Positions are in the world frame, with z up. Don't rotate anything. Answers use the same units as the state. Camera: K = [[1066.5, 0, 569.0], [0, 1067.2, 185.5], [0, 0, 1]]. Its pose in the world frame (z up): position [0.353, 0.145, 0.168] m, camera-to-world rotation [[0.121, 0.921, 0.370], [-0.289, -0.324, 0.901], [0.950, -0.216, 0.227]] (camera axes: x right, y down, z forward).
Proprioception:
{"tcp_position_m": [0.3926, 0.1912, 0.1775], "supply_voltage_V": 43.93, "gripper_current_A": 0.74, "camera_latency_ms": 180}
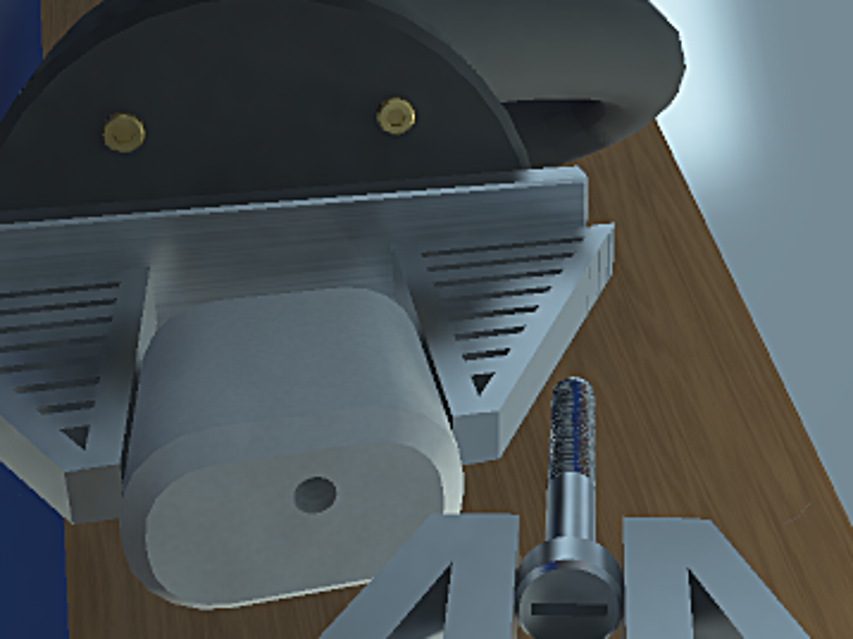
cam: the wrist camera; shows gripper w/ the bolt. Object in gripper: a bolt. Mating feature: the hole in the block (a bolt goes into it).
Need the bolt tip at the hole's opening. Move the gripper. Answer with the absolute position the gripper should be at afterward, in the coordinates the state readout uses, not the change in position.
[0.4090, 0.2115, 0.1574]
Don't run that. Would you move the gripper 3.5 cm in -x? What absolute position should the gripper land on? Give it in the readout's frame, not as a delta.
[0.3576, 0.1912, 0.1775]
